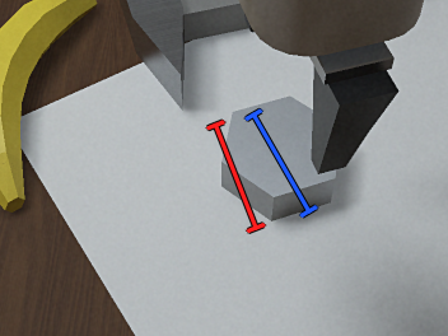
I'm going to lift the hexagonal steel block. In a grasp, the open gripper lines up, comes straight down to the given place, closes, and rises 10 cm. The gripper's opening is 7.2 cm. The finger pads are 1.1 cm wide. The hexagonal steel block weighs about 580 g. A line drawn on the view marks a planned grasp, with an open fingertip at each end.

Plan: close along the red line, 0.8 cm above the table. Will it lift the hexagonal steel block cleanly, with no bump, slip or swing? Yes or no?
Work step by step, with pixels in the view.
Open fingertips: (215, 125) and (255, 227)
Way in: clear.
The fingers overlap it by 1.5 cm from their tips.
They meet a corner or a slope.
That's too steep for friction to hold.
Answer: No
